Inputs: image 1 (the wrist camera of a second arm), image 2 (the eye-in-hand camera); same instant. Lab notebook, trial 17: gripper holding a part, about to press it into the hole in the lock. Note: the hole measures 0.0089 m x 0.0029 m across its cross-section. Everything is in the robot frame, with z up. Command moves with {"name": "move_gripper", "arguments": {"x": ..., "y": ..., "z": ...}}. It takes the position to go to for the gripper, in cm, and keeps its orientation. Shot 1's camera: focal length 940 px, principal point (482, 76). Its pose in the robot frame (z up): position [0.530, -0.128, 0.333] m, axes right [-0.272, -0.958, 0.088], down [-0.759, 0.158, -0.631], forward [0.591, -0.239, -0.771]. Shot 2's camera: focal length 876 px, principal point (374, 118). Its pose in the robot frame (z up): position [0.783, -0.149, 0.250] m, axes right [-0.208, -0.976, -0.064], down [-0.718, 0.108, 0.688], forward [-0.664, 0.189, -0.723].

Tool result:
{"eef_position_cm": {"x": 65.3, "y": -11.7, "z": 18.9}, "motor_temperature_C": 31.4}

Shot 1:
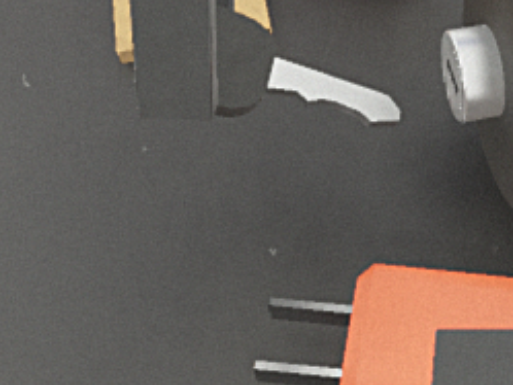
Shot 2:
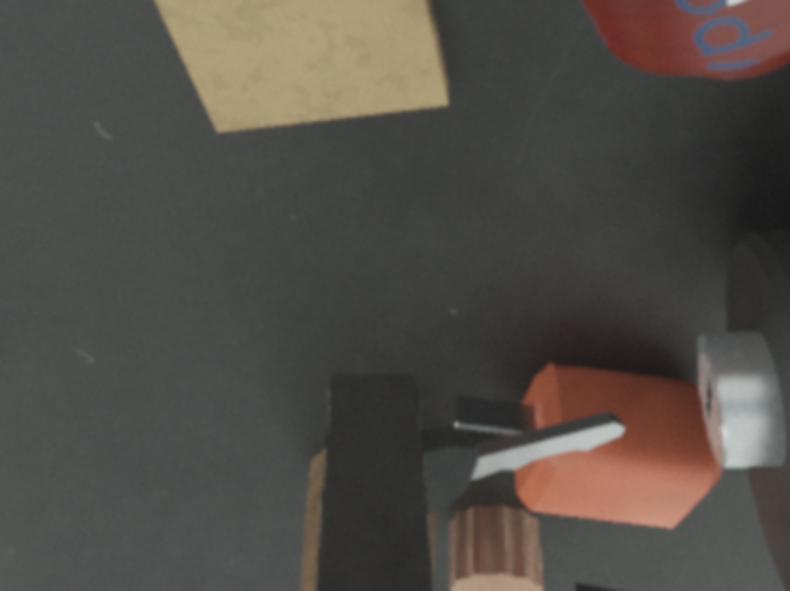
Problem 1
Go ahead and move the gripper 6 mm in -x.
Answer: {"name": "move_gripper", "arguments": {"x": 64.7, "y": -11.7, "z": 18.9}}

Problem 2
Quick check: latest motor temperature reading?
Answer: 31.4 C
